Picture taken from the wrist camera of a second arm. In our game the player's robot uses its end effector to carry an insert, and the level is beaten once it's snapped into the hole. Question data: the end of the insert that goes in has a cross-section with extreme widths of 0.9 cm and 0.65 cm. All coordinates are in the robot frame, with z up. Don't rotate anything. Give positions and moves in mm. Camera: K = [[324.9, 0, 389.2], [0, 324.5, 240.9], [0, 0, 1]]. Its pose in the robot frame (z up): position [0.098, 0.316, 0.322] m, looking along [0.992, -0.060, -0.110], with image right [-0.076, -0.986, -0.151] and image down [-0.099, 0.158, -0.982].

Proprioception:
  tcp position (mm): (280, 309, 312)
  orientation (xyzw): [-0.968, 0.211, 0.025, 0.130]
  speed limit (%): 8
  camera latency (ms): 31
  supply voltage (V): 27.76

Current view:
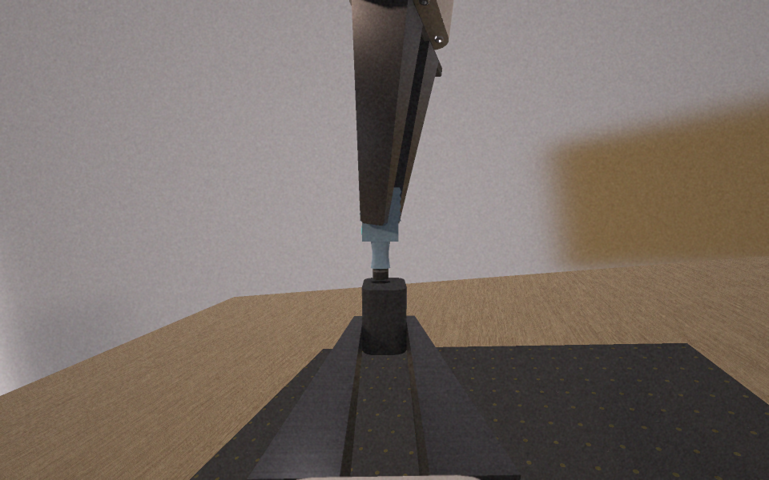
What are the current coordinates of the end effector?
(280, 309, 312)
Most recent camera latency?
31 ms
